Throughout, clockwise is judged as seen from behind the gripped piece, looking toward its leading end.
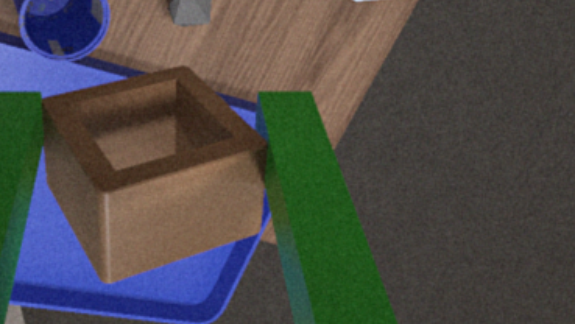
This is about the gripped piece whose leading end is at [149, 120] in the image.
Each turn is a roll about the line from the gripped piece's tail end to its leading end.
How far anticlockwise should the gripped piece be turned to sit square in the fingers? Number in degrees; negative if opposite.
25
